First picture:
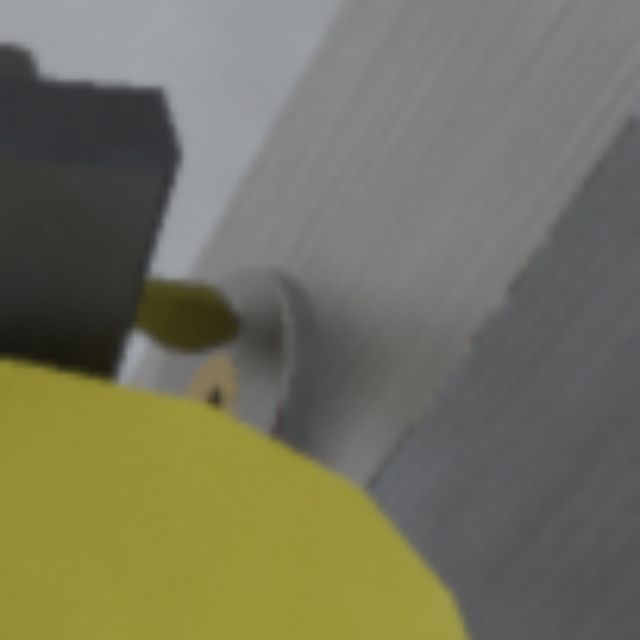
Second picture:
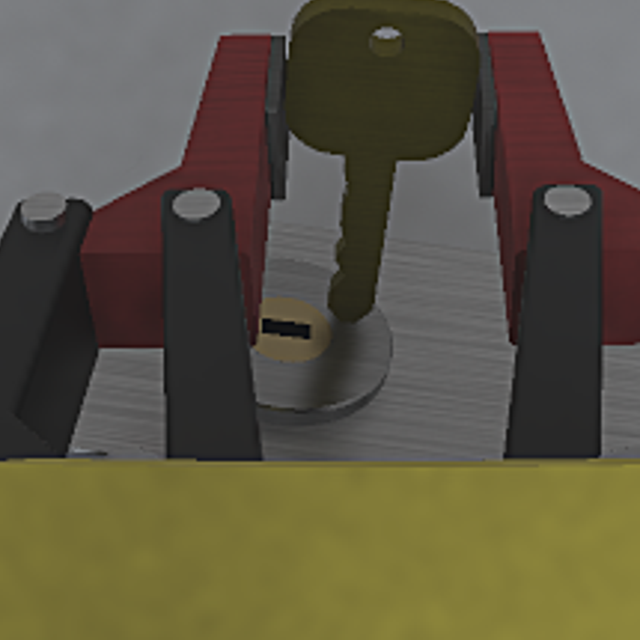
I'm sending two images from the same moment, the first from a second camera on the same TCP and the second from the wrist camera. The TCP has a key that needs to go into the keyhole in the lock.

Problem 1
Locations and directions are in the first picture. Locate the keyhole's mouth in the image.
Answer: (204, 419)

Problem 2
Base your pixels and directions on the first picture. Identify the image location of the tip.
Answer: (235, 325)

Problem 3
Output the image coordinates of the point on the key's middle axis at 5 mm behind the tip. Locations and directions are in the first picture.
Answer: (182, 318)

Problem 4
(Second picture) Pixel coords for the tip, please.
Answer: (347, 316)

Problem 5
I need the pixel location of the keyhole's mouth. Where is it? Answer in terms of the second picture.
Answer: (286, 329)

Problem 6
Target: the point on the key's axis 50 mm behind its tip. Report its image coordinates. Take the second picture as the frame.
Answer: (389, 14)

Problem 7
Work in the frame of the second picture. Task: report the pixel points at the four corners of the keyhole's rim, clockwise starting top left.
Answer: (262, 318), (310, 324), (310, 339), (261, 333)

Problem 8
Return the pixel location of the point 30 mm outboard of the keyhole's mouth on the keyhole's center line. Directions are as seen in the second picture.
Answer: (324, 149)

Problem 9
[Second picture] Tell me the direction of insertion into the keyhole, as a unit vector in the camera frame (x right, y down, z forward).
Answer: [-0.13, 0.74, 0.66]

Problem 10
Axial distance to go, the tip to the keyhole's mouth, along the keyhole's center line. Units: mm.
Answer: 0.3 mm

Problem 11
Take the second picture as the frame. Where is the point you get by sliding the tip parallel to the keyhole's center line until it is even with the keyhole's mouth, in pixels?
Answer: (347, 318)

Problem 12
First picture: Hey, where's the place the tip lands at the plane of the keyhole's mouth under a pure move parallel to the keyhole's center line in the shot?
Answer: (239, 326)

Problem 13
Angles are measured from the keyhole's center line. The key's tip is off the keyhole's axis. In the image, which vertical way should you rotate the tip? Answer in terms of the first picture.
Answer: Down

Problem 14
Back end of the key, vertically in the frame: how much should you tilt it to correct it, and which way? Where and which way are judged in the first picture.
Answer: 7°, up

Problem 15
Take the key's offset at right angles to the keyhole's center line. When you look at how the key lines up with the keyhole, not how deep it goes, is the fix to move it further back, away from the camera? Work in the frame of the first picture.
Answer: Yes
